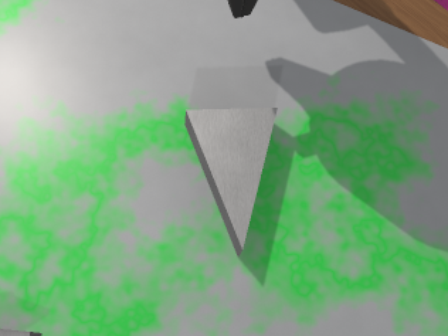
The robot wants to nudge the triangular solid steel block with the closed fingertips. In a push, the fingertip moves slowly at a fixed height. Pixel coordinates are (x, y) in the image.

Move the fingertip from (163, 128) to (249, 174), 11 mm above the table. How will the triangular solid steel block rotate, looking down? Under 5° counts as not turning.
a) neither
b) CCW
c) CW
a
